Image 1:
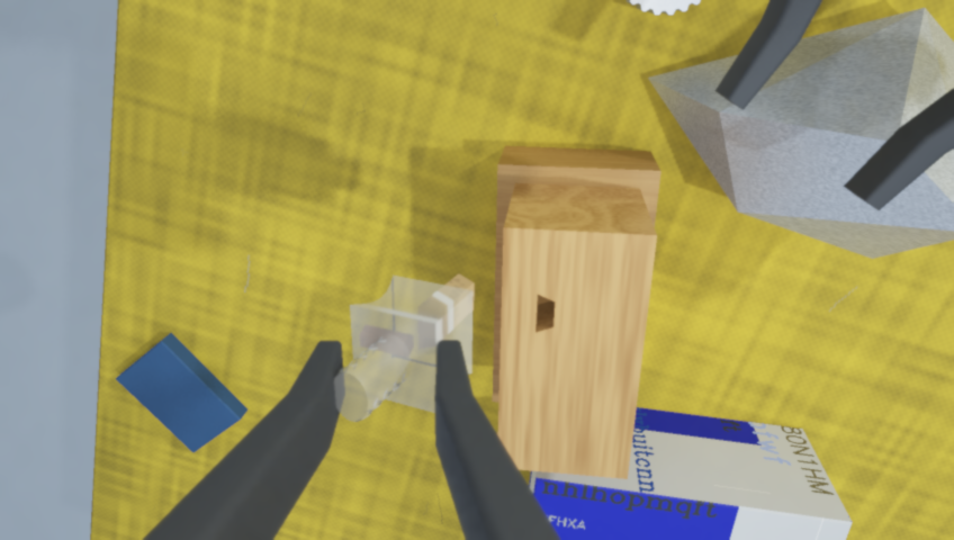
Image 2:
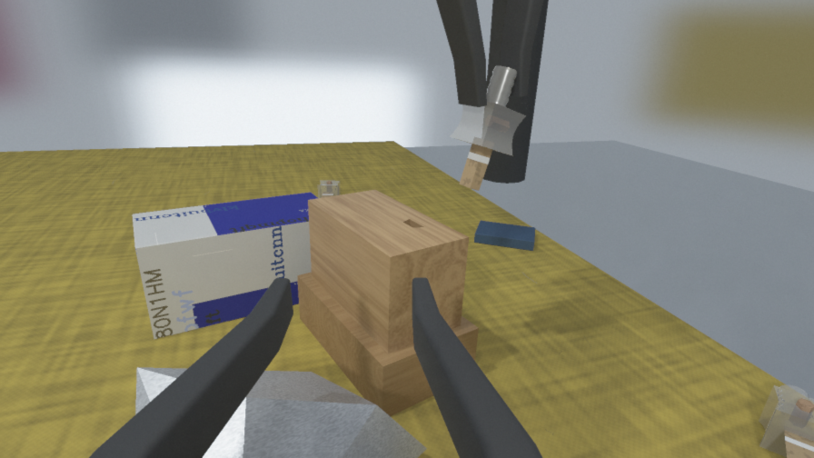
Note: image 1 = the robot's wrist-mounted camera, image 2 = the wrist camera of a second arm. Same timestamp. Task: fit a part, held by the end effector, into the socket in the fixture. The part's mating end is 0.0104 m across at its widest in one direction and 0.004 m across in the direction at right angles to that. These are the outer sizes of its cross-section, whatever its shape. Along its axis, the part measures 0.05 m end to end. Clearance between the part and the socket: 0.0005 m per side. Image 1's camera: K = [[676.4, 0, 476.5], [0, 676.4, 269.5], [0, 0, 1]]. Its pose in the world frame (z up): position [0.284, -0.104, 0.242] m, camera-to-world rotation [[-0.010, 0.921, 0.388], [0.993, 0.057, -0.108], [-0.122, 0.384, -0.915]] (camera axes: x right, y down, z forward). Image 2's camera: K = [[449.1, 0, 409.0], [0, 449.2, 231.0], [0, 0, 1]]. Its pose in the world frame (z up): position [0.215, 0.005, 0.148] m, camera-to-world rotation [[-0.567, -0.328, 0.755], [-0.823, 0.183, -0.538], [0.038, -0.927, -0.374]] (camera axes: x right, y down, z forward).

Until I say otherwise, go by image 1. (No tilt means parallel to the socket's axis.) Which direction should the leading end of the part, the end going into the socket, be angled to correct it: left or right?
left
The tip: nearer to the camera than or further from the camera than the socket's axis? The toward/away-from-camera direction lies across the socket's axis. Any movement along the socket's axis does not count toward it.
nearer
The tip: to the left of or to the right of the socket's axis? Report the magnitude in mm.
left, 20.7 mm
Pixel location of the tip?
(466, 294)
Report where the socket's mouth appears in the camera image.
(545, 314)
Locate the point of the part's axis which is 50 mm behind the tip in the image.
(350, 396)
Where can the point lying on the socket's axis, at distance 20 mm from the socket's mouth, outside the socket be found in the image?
(543, 350)
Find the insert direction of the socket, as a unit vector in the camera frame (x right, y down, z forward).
[0.12, -0.38, 0.92]
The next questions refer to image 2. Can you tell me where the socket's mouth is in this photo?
(412, 223)
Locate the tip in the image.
(467, 186)
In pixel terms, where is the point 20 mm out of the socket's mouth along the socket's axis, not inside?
(414, 180)
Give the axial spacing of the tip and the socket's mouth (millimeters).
17.9 mm
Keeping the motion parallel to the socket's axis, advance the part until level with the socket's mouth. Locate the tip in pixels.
(464, 225)
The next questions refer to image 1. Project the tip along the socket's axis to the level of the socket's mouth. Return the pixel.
(475, 266)
